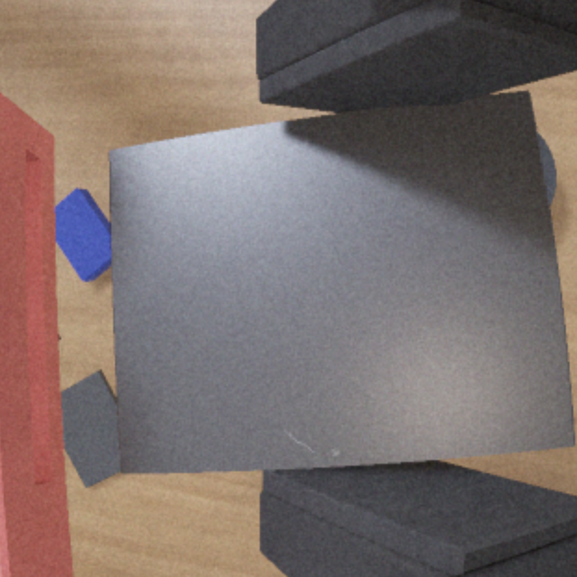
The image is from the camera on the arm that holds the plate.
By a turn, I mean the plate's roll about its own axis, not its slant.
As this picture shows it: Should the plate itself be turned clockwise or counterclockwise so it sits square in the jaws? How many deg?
9 degrees counterclockwise
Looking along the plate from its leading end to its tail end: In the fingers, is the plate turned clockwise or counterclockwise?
counterclockwise
